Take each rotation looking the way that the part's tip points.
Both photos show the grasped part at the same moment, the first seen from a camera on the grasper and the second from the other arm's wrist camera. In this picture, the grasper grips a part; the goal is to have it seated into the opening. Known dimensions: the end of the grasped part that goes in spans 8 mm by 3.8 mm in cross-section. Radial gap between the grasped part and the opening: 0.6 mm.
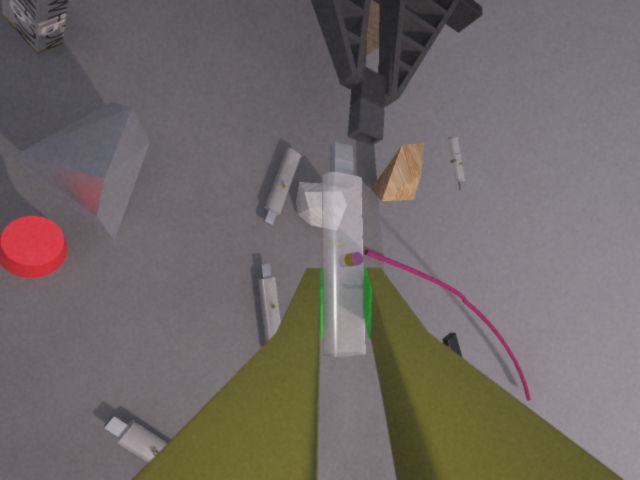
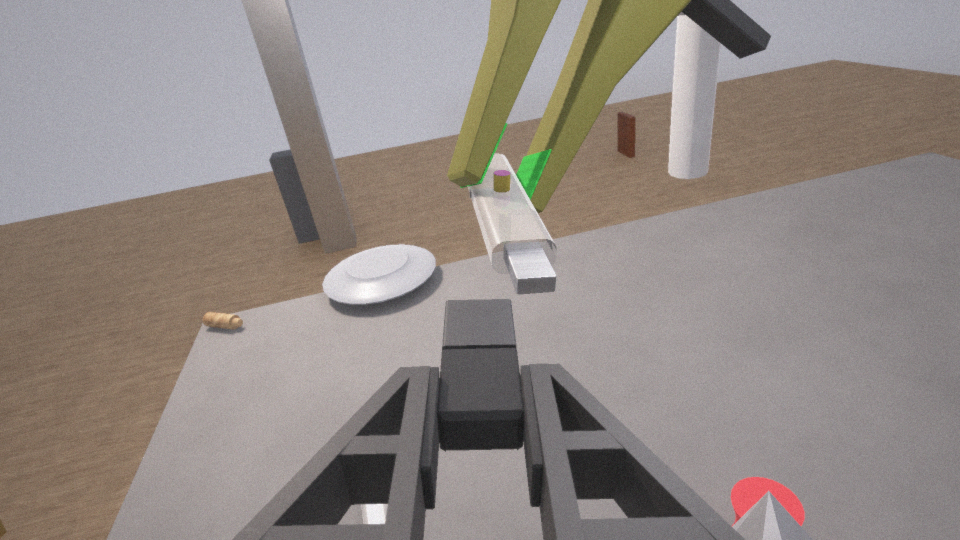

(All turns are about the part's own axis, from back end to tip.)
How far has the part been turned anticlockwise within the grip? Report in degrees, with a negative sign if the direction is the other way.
-31
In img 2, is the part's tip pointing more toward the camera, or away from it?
Toward
